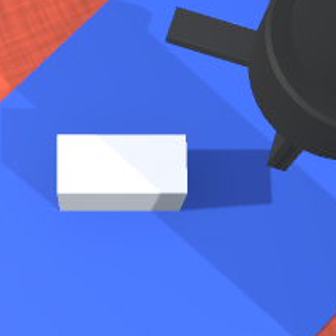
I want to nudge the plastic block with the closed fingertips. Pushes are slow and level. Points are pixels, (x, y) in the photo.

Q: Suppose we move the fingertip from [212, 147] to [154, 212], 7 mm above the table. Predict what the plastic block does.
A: It slides, and turns clockwise by about 30° (seen from above).
